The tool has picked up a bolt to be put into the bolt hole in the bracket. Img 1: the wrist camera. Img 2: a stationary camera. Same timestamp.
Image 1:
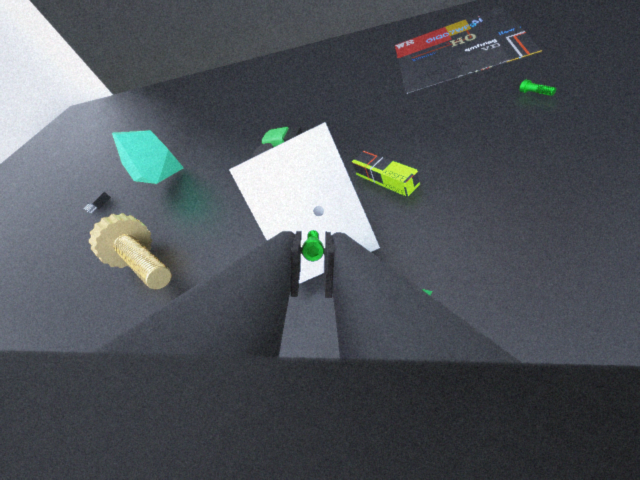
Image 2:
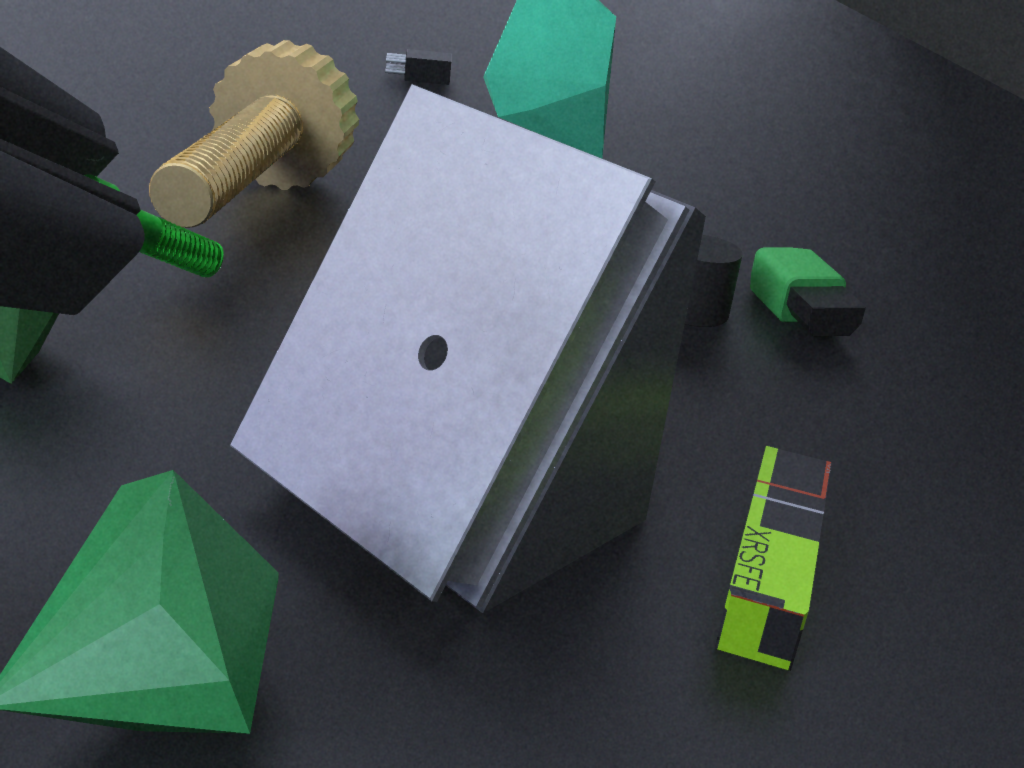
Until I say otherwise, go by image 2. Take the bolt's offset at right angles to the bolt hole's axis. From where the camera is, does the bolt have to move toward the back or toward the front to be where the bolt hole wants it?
front

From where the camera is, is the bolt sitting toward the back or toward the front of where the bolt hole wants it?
back

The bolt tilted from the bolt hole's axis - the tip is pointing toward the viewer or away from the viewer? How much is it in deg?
0 degrees
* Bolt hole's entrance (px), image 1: (318, 211)
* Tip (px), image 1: (313, 235)
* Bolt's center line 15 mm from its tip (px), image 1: (313, 244)
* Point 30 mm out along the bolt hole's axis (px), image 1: (319, 221)
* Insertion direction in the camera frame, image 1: [-0.01, -0.27, 0.96]
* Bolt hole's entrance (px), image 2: (432, 352)
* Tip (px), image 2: (211, 260)
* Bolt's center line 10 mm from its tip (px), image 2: (160, 239)
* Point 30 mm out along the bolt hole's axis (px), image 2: (328, 309)
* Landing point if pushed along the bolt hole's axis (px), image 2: (420, 346)
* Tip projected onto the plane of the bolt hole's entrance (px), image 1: (314, 213)

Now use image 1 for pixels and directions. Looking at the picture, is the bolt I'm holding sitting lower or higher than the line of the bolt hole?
lower

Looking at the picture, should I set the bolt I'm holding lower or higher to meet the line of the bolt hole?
higher
